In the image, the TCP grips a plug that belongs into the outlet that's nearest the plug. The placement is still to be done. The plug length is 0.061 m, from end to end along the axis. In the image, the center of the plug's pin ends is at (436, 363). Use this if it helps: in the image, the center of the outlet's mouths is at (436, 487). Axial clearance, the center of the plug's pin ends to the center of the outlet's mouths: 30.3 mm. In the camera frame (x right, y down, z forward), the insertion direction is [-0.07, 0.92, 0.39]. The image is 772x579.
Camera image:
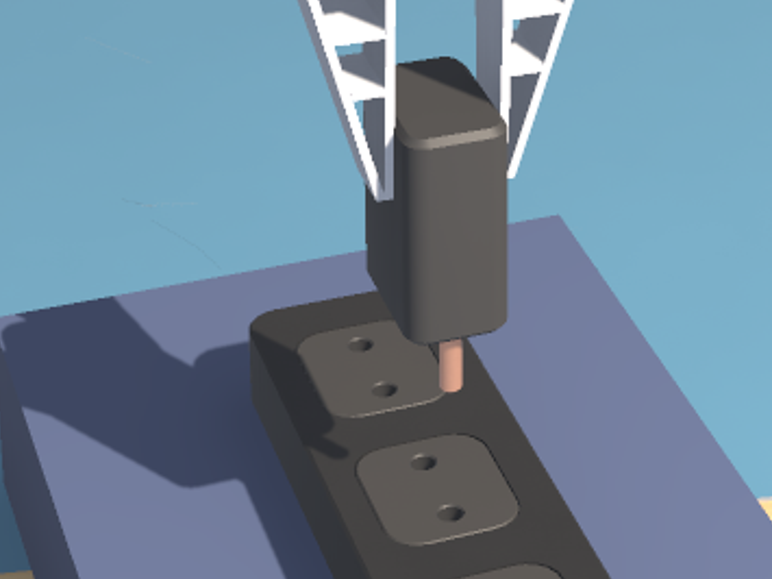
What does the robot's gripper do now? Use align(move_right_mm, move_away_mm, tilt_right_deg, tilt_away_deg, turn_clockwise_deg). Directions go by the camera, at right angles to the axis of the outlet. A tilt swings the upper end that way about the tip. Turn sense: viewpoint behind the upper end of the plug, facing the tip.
align(-0.1, 0.0, 0, 0, 0)
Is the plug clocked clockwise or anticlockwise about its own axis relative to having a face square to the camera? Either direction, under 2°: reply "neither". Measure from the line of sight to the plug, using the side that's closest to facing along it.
Anticlockwise
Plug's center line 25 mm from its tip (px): (435, 257)
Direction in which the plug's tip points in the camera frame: [-0.07, 0.92, 0.39]
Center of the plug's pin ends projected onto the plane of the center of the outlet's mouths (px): (437, 487)
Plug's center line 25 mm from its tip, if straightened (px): (436, 257)
